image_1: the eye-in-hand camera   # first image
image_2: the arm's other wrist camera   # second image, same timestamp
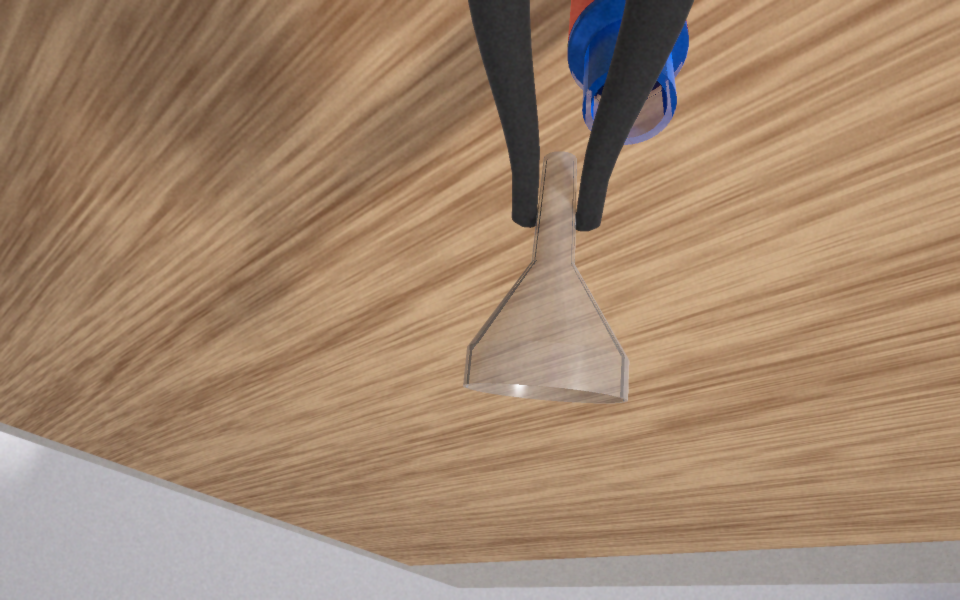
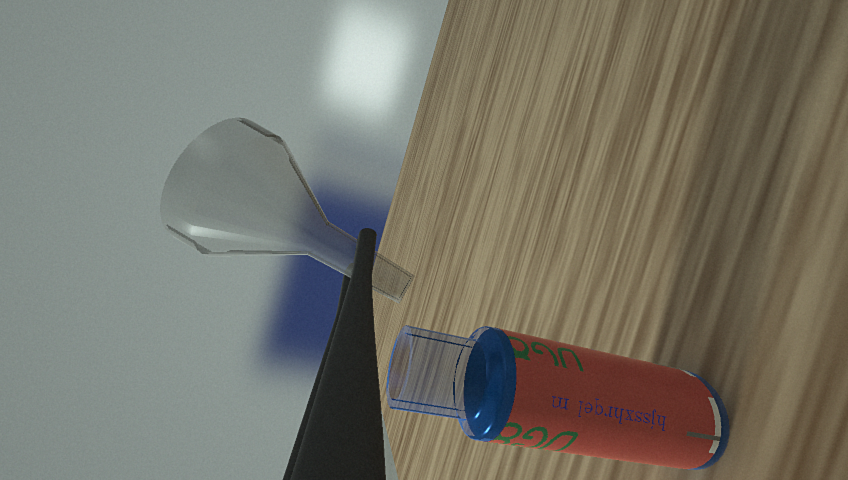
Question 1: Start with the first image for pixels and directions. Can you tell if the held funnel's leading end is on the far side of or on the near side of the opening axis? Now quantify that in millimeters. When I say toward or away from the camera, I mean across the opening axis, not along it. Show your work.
The first image: leading end at [560, 159], opening at [628, 107]
The second image: leading end at [407, 289], opening at [398, 365]
Let g be the gap along the axis, d the offset away from the first image's camera, and s the offset to the right in the first image
s ≈ -18.1 mm
In the first image it looks 11.9 mm out along the axis: 0.57 g + 0.82 d + 0.08 s = 11.9
In the second image it looks 1.6 mm out along the axis: 0.96 g + 0.15 d + 0.22 s = 1.6
Solving: g = 3.7 mm, d = 13.7 mm
So: far side, 13.7 mm

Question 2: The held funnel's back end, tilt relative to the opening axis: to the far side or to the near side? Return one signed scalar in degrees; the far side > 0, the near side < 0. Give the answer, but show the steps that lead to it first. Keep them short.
If it were straight, the held funnel would be seen about 39° from end-on
It's seen about 62° from end-on
Its back end leans 62 - 39 = 23° to the far side, so its leading end points to the near side
So: 23

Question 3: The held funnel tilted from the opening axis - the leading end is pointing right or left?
right
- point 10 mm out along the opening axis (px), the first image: [629, 130]
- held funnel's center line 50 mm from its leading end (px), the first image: [548, 331]
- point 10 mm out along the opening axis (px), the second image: [366, 359]
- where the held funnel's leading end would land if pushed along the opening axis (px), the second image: [418, 292]
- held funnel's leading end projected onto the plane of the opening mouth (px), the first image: [560, 151]
